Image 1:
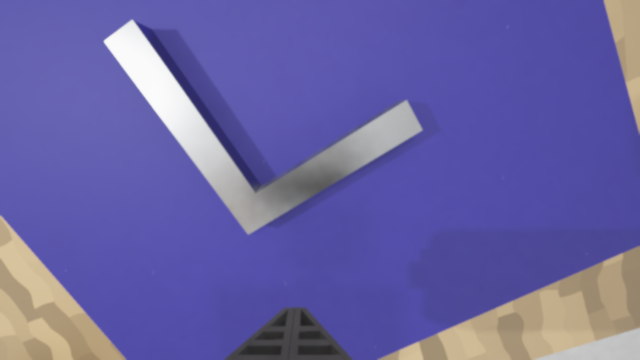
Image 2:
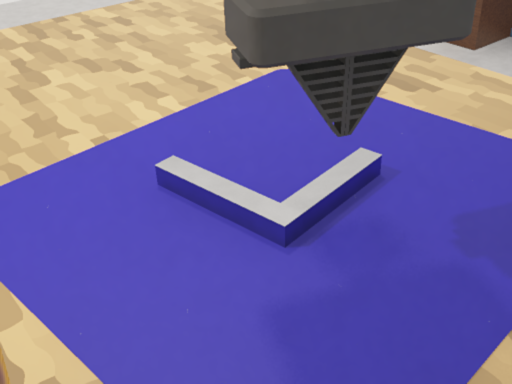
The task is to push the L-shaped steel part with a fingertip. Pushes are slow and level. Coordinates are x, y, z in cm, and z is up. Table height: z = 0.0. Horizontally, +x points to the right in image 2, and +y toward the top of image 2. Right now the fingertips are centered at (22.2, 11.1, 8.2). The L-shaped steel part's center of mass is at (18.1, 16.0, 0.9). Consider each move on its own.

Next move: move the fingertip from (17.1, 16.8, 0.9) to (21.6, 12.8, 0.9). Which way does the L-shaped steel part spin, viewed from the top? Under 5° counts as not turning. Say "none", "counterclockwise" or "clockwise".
none

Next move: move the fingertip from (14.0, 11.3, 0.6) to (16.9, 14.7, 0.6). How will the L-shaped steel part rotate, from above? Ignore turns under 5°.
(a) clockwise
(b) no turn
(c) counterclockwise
b

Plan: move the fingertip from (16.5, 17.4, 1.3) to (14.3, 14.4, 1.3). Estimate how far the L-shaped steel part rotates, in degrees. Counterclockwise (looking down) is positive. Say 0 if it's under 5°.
14

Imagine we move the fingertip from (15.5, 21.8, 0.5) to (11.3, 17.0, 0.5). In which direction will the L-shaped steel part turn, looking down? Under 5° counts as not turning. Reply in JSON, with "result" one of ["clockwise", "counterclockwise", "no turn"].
{"result": "counterclockwise"}

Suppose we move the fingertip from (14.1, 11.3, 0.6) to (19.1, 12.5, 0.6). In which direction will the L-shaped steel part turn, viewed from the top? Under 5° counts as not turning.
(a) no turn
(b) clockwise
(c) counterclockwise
c
